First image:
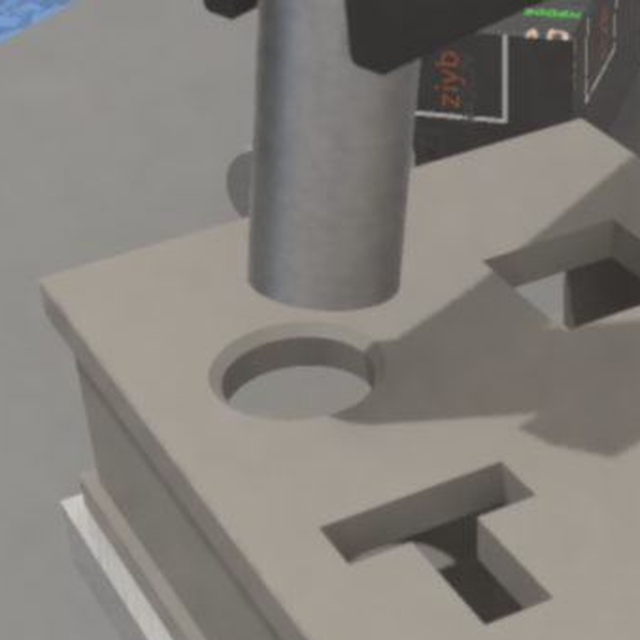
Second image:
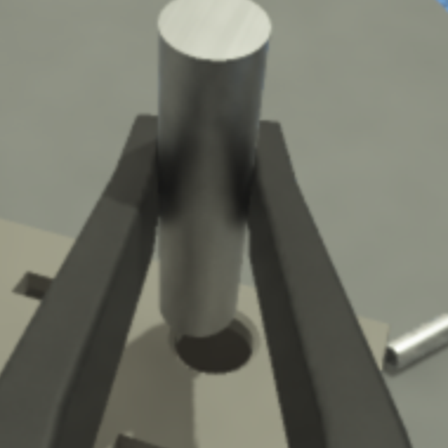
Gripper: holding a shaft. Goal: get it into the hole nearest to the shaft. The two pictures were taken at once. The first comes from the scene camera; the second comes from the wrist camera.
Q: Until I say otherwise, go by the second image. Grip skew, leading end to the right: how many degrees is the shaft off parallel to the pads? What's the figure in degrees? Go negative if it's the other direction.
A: -0.4
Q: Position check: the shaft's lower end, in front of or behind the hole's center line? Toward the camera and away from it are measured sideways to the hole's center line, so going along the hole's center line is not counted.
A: In front
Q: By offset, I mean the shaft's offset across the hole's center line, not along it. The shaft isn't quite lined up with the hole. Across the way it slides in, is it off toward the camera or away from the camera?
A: toward
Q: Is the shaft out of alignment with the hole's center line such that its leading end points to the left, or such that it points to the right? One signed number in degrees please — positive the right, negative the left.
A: -0.5
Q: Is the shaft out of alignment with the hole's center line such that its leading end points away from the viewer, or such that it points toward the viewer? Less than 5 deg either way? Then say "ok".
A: Away
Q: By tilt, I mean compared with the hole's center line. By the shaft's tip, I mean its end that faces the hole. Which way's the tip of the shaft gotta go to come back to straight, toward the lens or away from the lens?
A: Toward
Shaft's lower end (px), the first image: (323, 280)
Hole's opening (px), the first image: (297, 369)
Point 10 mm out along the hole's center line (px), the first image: (290, 298)
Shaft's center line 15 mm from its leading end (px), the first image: (331, 155)
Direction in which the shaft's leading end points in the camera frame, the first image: [-0.07, 0.85, 0.52]
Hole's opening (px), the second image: (214, 338)
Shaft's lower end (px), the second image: (197, 302)
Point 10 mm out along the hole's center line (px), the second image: (216, 308)
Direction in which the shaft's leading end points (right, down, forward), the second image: [-0.05, 0.70, 0.71]
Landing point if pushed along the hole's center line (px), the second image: (195, 342)
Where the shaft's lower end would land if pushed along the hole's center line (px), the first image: (331, 376)
